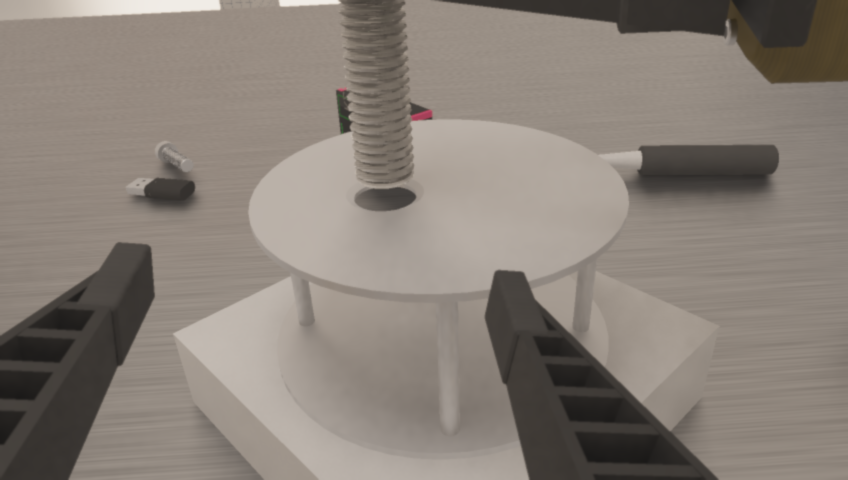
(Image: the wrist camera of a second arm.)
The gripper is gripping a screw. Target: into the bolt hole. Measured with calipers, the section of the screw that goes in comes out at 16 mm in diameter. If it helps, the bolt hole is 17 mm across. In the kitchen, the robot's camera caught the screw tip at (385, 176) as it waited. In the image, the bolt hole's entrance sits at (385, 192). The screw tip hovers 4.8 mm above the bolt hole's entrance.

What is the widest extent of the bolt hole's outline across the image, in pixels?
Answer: 63 px

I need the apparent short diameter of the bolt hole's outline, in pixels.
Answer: 28 px

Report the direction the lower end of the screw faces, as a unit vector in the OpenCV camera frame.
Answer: [0.04, 0.86, 0.51]

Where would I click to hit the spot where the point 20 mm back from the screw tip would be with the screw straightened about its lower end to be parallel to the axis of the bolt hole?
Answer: (379, 103)

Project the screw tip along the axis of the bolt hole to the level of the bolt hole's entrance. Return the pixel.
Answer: (386, 192)

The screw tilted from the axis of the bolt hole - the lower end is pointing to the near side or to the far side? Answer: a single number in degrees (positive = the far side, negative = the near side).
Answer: 0

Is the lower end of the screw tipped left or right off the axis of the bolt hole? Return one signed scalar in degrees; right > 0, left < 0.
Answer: 0

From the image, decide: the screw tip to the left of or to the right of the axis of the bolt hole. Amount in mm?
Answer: Right, 0.3 mm
